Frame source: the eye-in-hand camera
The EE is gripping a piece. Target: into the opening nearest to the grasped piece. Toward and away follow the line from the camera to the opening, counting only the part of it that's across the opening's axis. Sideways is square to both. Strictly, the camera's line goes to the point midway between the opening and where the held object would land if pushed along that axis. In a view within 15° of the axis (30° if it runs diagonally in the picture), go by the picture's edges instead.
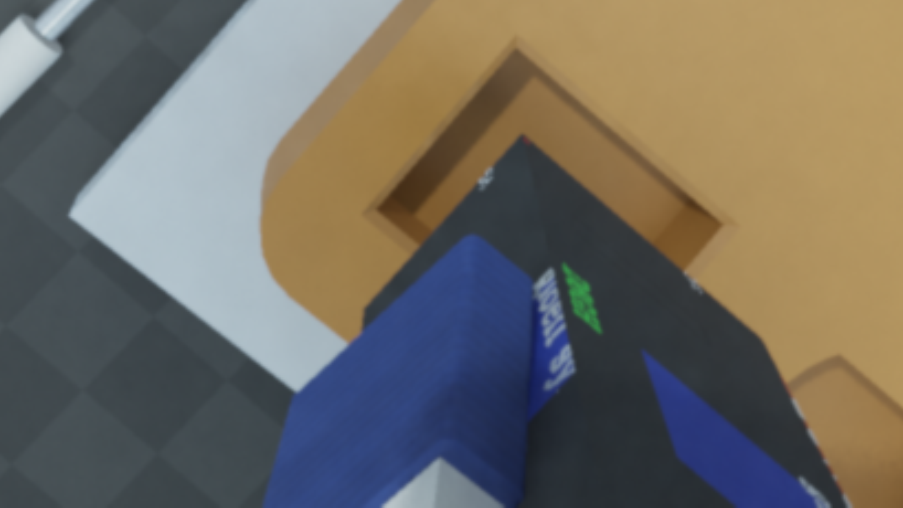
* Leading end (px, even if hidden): (563, 321)
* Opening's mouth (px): (554, 220)
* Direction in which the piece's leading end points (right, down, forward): [-0.04, -0.11, 0.99]
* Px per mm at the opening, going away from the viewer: 7.1

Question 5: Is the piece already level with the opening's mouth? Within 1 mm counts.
No

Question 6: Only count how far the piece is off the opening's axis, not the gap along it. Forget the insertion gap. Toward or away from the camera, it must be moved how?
Toward the camera

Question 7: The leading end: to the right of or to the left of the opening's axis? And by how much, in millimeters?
Left, 5 mm

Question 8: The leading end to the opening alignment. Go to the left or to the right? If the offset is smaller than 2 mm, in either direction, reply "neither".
Right

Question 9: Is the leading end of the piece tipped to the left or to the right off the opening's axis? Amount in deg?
Right, 6°

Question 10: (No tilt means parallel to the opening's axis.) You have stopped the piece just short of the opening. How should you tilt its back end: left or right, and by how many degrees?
Right, 6°
